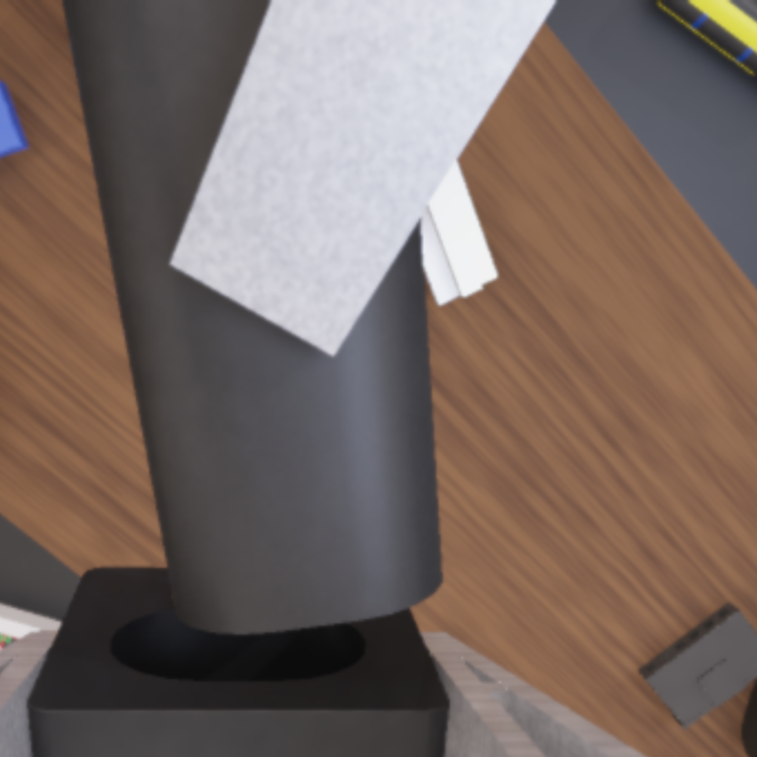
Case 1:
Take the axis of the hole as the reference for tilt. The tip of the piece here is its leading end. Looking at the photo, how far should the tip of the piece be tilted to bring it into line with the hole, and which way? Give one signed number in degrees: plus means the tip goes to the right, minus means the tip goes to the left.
-8°
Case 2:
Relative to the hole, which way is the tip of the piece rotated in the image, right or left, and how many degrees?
Right, 8 degrees
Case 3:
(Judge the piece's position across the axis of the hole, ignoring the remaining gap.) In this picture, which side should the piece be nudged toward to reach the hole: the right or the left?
It should be nudged toward the left.
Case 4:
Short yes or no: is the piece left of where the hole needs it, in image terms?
No
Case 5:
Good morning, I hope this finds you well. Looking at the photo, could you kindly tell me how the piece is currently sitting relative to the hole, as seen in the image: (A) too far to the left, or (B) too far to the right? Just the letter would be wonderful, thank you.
B
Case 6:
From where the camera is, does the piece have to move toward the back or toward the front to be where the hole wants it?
back
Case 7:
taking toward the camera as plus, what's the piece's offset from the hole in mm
+4.7 mm
